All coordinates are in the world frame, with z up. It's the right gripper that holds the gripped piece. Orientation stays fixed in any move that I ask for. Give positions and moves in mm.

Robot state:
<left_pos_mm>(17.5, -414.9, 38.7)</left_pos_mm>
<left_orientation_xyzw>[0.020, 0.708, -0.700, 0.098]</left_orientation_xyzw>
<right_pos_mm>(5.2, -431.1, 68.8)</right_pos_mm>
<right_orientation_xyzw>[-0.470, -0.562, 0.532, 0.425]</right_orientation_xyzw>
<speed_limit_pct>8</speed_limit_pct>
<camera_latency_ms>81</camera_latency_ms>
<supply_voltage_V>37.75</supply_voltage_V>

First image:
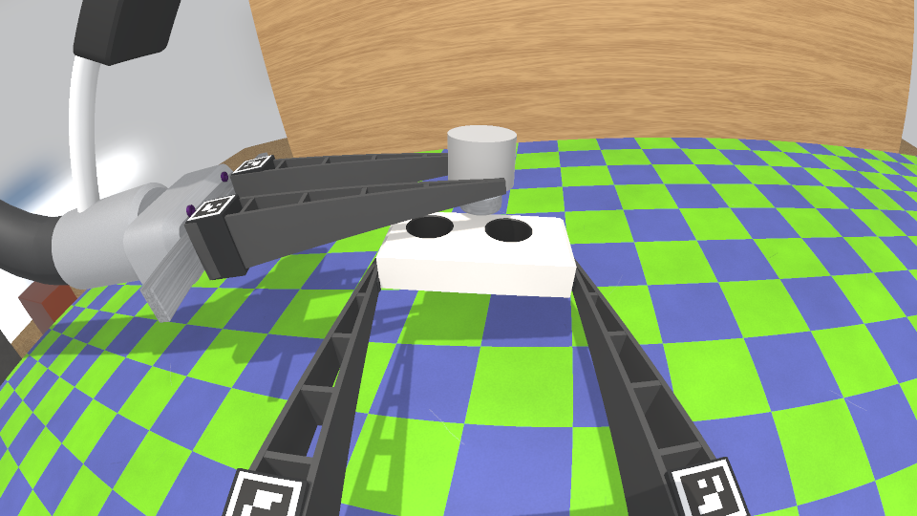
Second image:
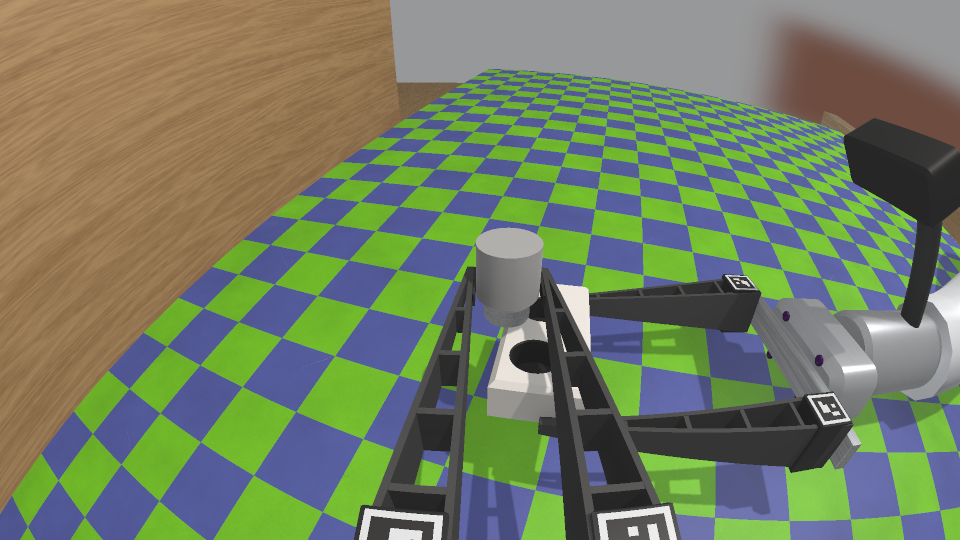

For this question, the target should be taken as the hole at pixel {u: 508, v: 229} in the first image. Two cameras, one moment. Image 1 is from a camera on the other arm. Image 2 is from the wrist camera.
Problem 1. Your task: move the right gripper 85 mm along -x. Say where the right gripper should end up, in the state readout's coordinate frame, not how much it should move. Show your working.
Now at (5.2, -431.1, 68.8)
Move by (-85.0, 0.0, 0.0)
x: 5.2 - 85.0 = -79.8
y: -431.1 + 0.0 = -431.1
z: 68.8 + 0.0 = 68.8
So: (-79.8, -431.1, 68.8)
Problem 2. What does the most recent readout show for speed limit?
8%
